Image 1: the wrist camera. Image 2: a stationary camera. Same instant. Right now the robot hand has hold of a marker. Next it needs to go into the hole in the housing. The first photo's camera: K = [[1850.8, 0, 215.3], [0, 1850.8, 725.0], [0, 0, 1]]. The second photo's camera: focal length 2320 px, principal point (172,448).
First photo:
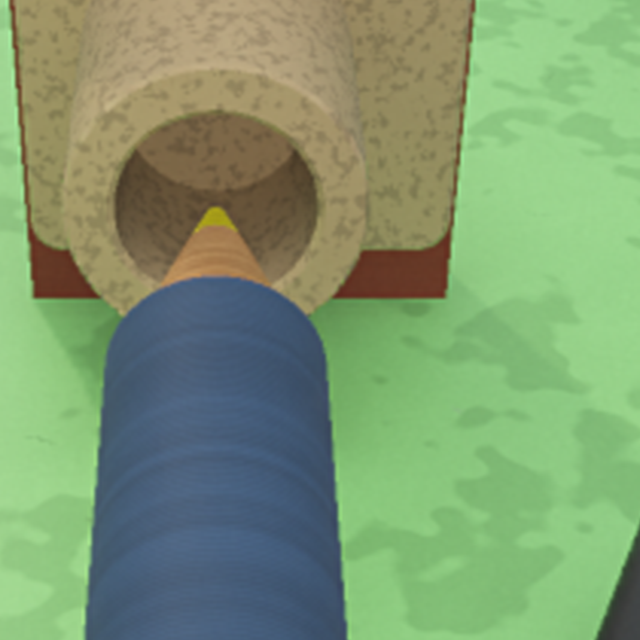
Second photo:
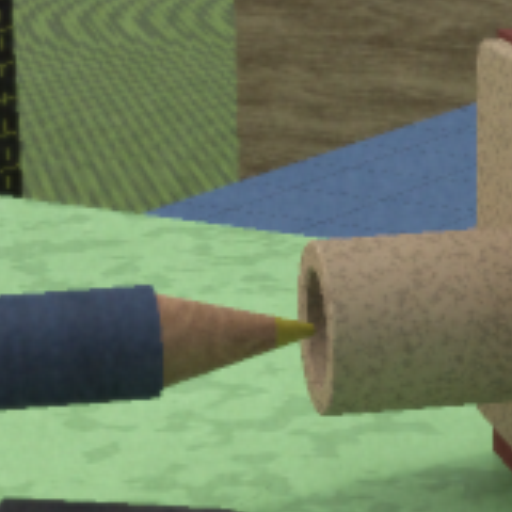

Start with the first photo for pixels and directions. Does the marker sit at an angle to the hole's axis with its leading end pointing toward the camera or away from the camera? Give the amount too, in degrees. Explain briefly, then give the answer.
If it were straight, the marker would be seen about 29° from end-on
It's seen about 29° from end-on
Its back end leans 29 - 29 = 0°
So: 0°
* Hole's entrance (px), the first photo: (216,213)
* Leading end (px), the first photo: (215,216)
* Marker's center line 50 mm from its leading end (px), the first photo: (215,561)
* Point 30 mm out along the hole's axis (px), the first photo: (216,400)
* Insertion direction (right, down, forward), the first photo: [0.00, -0.70, 0.72]
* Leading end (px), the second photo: (313,329)
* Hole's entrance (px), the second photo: (314,328)
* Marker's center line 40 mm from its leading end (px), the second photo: (66,348)
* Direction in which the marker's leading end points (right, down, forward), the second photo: [0.99, -0.08, 0.13]
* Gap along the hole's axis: 0.1 mm
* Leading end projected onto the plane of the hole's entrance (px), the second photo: (314,329)
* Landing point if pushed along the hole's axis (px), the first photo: (215,215)
